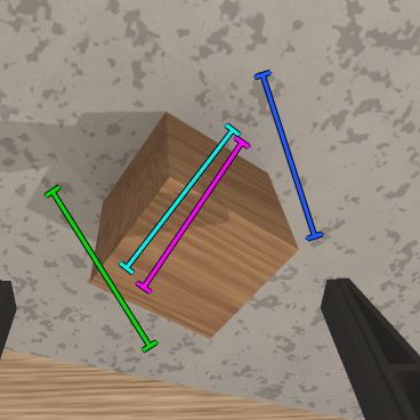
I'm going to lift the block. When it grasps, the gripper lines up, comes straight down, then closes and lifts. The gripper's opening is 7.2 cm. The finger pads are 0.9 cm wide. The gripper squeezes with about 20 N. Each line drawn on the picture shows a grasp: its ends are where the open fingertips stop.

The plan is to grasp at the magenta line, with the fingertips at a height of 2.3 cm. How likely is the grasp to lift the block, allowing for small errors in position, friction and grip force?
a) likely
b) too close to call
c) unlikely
a
